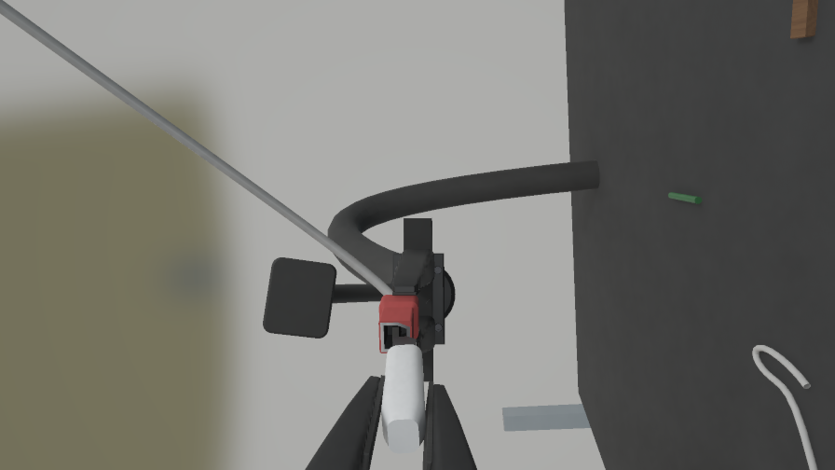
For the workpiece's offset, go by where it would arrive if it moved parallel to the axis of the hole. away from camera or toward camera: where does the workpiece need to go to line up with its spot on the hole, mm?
toward camera, 1.1 mm
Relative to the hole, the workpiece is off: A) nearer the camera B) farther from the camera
B
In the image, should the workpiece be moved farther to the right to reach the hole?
No
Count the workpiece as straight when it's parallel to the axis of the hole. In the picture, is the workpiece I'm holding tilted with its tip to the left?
Yes
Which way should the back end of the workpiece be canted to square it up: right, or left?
It should be canted left.
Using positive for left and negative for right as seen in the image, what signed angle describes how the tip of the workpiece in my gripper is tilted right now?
3°
